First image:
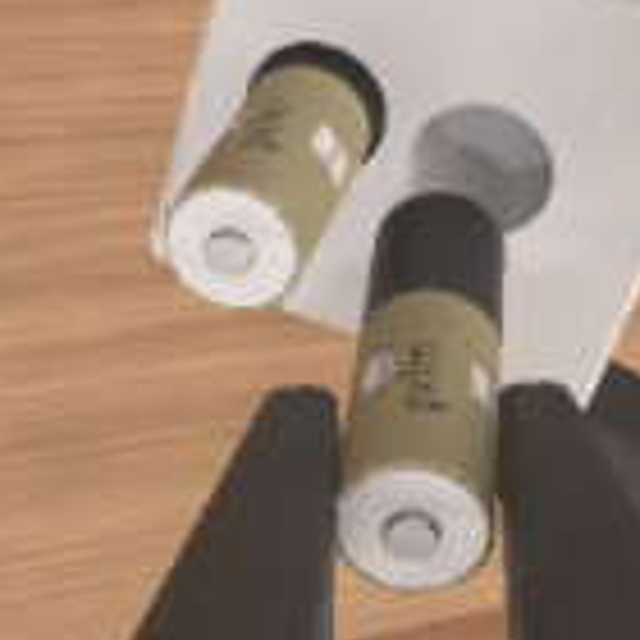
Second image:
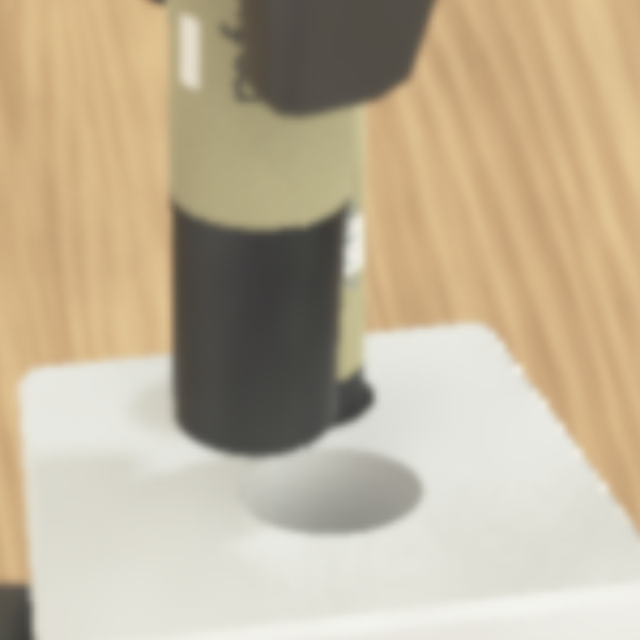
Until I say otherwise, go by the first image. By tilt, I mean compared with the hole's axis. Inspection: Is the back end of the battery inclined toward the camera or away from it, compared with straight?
The back end is inclined 3° toward the camera.

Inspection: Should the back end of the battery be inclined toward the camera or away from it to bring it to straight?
The back end should be inclined 3° away from the camera.

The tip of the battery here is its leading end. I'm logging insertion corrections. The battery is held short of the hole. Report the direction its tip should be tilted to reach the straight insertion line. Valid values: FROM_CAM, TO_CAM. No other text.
TO_CAM

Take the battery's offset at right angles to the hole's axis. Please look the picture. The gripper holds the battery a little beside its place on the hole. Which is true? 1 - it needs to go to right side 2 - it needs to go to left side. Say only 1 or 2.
1

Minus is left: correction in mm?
1 mm

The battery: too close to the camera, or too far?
Too far

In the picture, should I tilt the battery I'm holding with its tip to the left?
No

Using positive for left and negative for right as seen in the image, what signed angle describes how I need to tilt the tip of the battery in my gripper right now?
-8°

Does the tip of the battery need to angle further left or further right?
Further right
